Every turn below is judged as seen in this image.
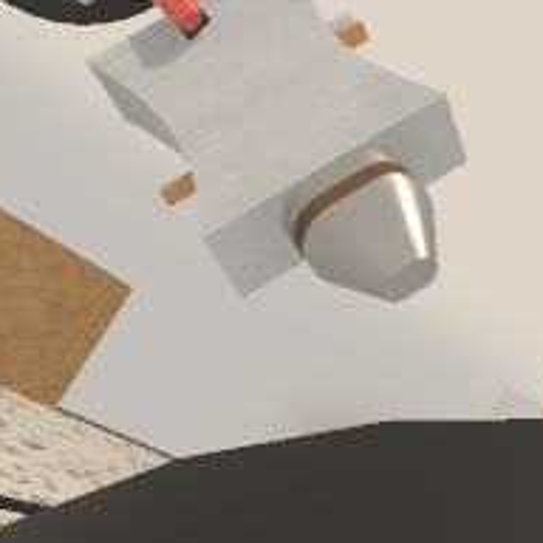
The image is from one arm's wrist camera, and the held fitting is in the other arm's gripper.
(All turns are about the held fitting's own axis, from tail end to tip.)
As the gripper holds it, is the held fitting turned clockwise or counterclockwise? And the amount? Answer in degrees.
17° clockwise

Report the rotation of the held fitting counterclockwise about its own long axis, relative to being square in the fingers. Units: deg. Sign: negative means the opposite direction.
-17
